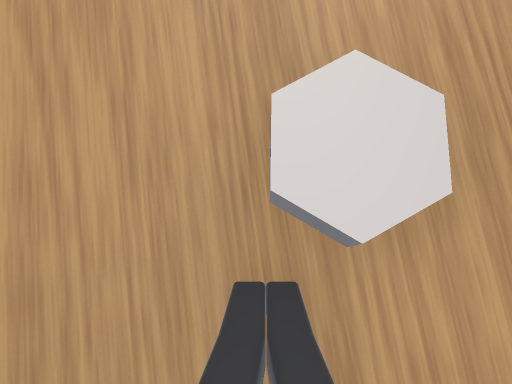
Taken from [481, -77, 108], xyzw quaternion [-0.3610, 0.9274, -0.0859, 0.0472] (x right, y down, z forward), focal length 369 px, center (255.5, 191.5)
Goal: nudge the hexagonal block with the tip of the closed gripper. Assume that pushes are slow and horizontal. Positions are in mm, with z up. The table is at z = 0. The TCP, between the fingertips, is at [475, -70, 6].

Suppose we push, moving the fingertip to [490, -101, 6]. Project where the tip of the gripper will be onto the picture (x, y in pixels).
[298, 178]

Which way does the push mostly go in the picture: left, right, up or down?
up

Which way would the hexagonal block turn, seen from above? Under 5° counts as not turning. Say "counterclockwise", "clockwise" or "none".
clockwise
